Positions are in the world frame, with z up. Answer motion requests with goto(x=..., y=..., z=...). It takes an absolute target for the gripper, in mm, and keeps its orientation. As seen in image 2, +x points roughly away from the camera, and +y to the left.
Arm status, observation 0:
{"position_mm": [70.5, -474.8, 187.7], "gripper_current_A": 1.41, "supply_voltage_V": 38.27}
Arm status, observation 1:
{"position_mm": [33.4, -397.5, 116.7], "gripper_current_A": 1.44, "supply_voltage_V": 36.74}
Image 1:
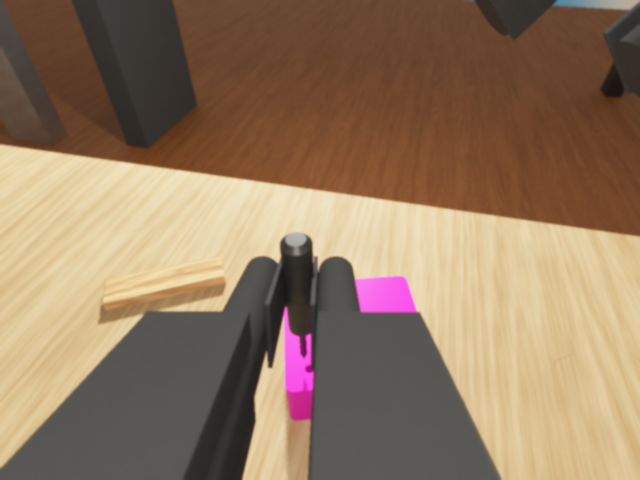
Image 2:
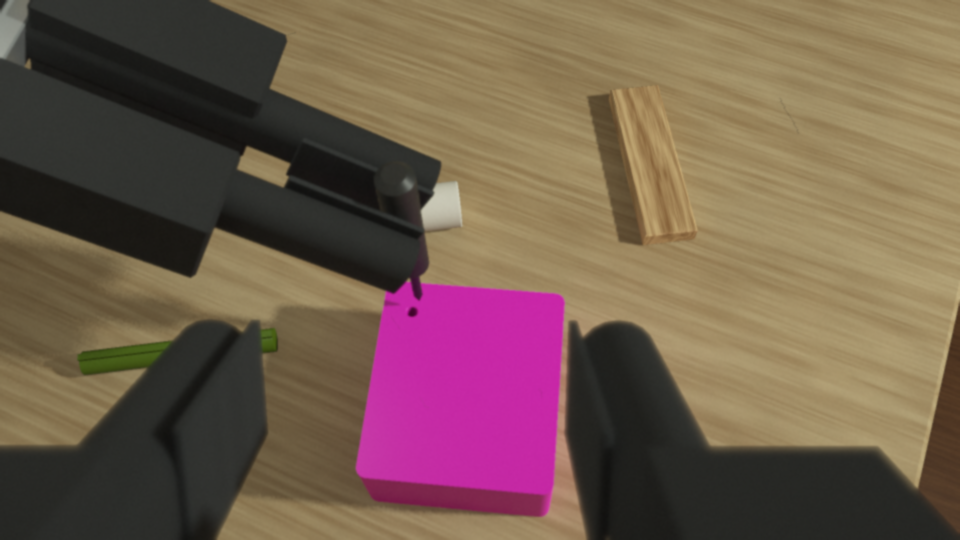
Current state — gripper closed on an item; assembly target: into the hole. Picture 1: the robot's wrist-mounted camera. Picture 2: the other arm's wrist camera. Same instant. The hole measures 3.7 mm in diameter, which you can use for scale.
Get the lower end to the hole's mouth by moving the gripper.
goto(x=32.0, y=-394.6, z=112.1)
